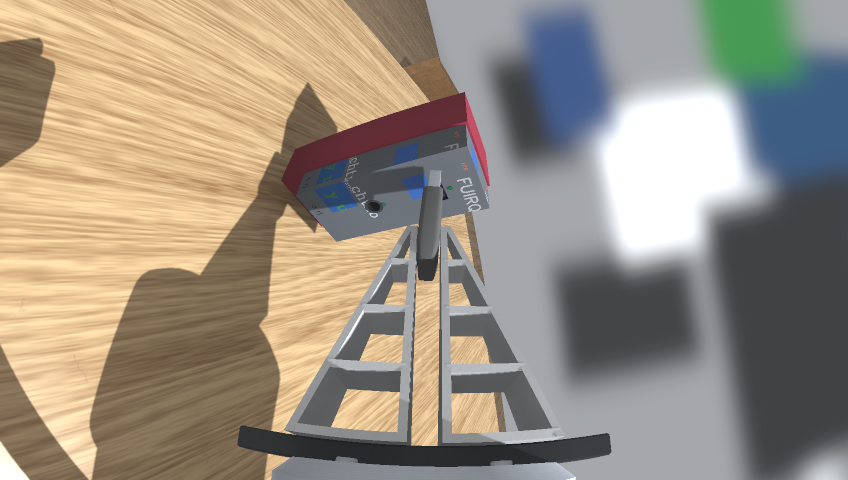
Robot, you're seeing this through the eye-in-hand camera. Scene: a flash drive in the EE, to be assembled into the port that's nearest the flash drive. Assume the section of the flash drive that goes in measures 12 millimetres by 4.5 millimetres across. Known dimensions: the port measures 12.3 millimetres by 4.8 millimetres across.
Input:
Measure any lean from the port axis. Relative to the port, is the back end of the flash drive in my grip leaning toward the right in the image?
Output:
No
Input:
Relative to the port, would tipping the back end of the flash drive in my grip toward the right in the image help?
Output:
Yes
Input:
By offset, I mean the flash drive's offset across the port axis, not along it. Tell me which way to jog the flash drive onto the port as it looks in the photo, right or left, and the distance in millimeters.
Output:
Right, 1.6 millimeters
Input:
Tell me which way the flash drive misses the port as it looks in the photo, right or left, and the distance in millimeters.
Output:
Left, 1.6 millimeters
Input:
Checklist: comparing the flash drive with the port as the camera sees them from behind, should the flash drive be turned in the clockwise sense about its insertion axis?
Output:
No
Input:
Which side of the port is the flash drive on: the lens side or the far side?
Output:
the lens side
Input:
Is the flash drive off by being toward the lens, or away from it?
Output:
Toward the lens, 8.6 mm.
